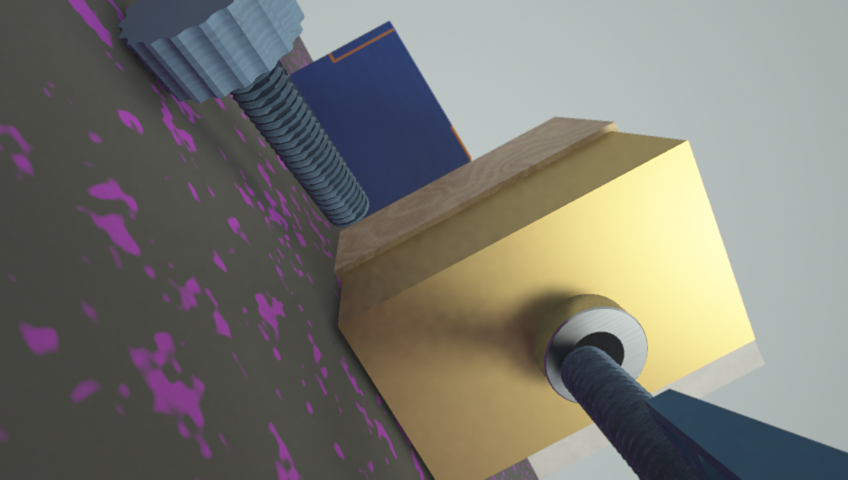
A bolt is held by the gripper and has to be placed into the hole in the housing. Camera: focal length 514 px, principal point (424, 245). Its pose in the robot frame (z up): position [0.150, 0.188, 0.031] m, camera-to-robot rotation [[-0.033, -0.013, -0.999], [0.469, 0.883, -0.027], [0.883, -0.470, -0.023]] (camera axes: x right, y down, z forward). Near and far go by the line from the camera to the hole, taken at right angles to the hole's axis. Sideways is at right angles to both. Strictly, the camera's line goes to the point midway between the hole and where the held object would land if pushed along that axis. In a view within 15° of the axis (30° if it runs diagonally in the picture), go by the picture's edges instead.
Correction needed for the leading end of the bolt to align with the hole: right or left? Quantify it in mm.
Right, 3.9 mm

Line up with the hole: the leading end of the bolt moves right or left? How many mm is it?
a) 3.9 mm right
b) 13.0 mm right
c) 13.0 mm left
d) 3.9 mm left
a

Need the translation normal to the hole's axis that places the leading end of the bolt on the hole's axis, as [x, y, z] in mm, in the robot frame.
[0.0, 0.0, 4.0]

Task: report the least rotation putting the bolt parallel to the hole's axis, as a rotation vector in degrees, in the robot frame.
[-1, 2, 2]

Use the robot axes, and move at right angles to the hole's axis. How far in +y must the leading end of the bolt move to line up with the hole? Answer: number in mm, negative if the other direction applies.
0.0

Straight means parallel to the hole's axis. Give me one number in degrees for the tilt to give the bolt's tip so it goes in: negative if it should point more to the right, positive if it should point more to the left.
-2°

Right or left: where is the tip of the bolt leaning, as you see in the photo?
left

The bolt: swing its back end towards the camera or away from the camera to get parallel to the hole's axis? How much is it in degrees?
Away, 1°
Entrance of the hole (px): (597, 357)
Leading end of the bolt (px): (584, 369)
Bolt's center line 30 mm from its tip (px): (661, 450)
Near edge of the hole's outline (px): (581, 338)
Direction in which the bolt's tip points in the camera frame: [-0.14, -0.23, 0.96]
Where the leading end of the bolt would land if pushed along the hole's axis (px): (581, 365)
